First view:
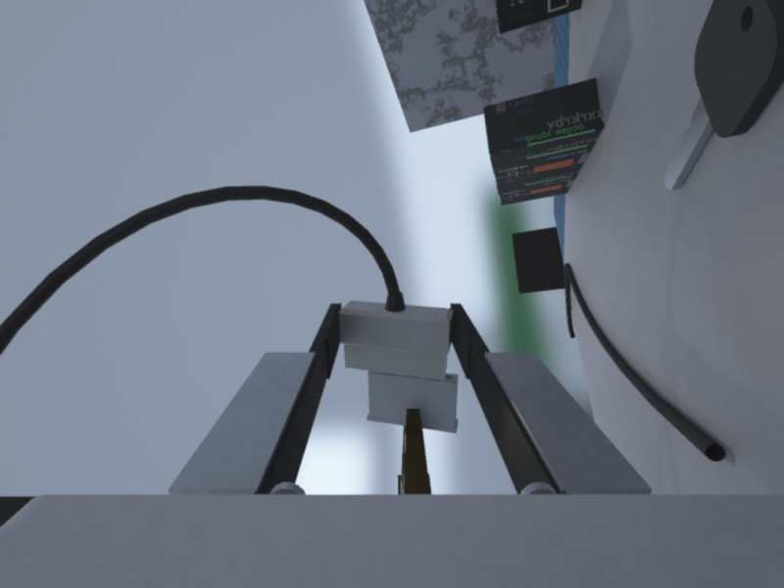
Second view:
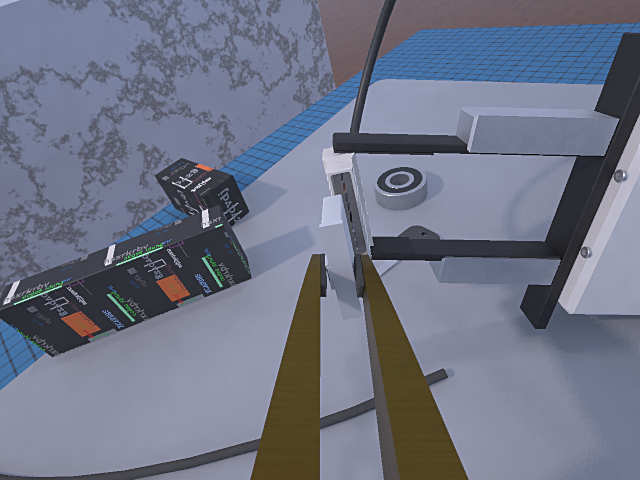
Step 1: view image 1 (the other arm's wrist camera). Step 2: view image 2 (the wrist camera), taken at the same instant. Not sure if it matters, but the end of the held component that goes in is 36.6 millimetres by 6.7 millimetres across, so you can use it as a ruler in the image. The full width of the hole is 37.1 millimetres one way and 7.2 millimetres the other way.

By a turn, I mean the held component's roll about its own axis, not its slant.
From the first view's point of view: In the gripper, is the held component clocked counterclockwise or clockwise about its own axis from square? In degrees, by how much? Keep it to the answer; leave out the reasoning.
Clockwise, 14°
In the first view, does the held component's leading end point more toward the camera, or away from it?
Toward
